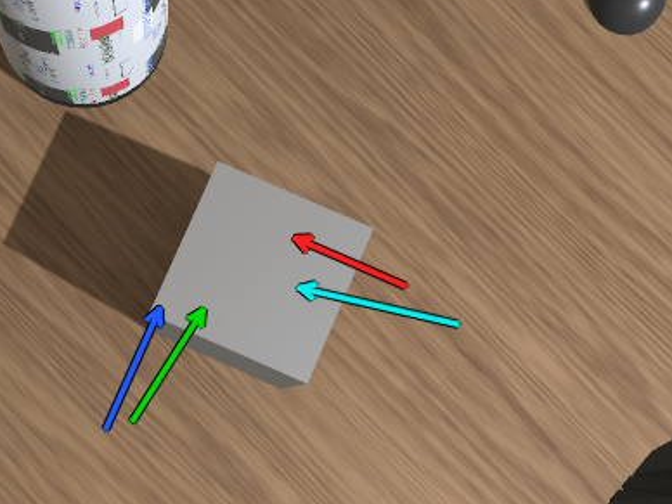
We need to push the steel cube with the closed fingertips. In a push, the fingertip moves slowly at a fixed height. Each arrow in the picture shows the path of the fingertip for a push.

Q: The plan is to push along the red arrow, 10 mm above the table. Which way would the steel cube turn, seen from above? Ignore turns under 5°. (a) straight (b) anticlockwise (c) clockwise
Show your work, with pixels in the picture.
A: The push goes from [404, 285] to [295, 238].
In the picture, it goes mostly left.
The center of mass is at [252, 284]. Projected to the push's height, it's at [246, 292].
The push's line passes above the center of mass.
Pushing left, above the center of mass, turns it counterclockwise.
Answer: b
